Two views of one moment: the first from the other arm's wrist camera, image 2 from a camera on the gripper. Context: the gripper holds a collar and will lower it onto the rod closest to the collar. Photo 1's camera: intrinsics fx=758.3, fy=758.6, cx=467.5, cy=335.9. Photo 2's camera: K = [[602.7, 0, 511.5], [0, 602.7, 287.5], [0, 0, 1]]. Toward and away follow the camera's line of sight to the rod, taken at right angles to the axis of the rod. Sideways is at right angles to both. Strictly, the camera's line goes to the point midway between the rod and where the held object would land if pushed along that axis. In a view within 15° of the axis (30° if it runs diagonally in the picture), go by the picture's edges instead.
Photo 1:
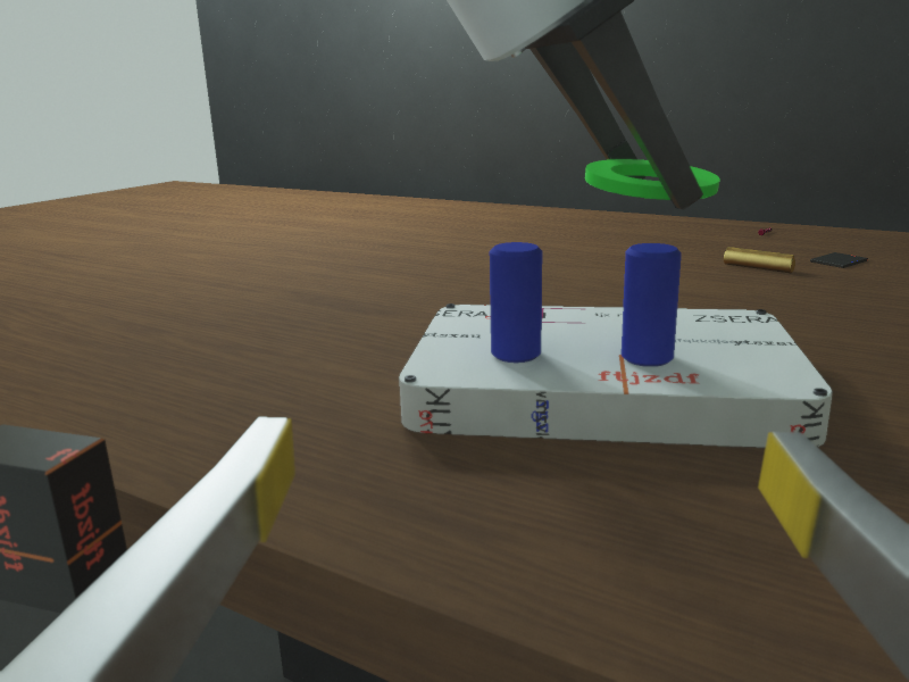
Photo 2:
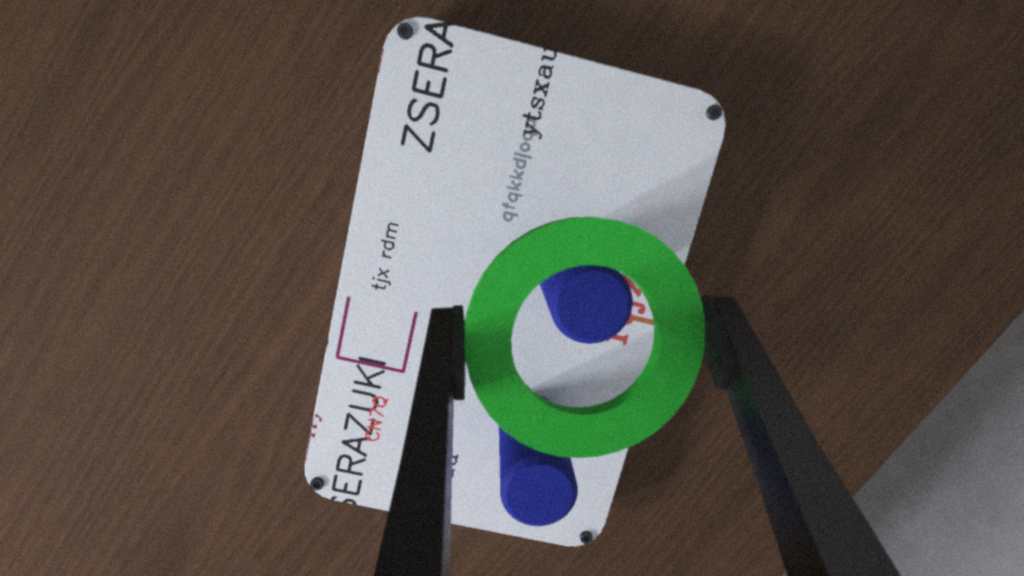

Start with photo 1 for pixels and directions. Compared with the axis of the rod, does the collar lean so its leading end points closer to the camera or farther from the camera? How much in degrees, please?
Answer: farther, 4°
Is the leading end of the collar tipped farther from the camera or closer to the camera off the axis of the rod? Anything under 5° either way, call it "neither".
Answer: neither
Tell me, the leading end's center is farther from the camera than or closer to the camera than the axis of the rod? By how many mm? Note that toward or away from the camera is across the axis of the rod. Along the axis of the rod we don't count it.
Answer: farther, 5.3 mm
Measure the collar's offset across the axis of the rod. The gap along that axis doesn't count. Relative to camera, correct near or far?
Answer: Near
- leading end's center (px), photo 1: (650, 184)
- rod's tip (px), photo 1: (653, 247)
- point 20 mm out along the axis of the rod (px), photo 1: (656, 195)
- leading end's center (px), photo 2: (582, 336)
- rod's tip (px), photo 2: (592, 305)
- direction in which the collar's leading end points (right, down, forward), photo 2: [-0.12, -0.15, 0.98]
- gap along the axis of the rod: 23.4 mm
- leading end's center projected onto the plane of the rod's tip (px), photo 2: (568, 308)
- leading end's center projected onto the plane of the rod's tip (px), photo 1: (646, 244)
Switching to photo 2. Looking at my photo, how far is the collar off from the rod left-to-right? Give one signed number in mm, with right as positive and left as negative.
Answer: -5.4 mm
